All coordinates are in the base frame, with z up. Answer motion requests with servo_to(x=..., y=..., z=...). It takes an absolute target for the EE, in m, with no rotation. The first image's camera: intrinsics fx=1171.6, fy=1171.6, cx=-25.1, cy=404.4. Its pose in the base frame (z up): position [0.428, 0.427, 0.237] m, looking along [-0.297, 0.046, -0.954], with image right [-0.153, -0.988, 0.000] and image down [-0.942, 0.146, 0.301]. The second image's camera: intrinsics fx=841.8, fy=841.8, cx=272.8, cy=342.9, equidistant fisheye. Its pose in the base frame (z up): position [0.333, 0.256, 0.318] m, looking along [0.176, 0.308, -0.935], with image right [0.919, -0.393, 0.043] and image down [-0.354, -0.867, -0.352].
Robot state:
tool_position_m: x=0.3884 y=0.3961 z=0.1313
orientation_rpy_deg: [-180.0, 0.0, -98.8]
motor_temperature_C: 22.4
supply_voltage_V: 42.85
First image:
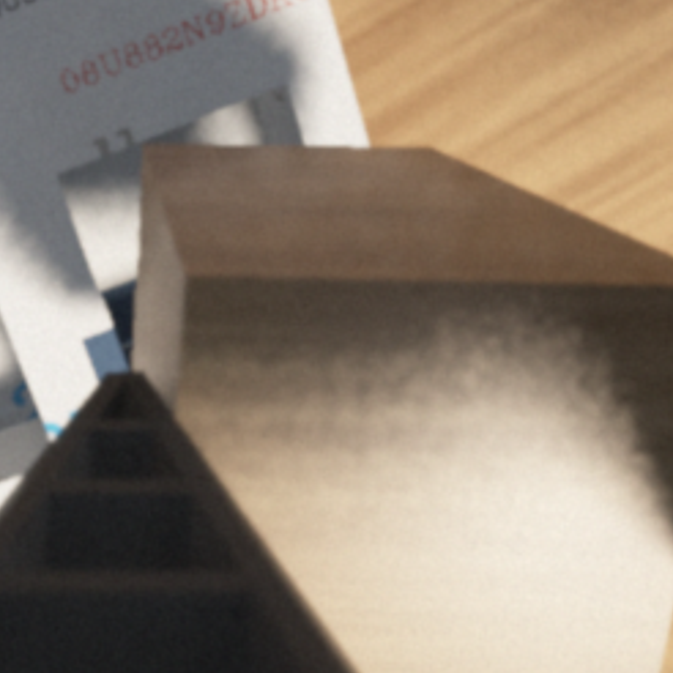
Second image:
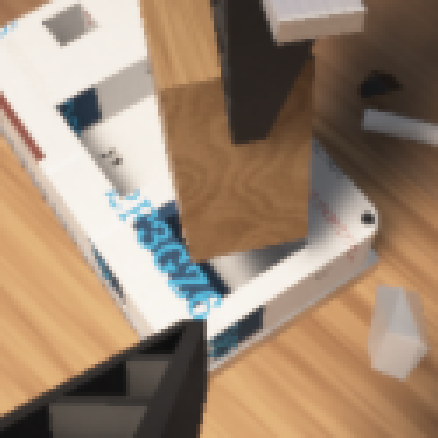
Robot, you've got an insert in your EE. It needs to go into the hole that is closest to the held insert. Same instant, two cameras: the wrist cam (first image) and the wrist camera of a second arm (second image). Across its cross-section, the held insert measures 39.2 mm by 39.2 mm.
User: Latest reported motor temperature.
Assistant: 22.4 C
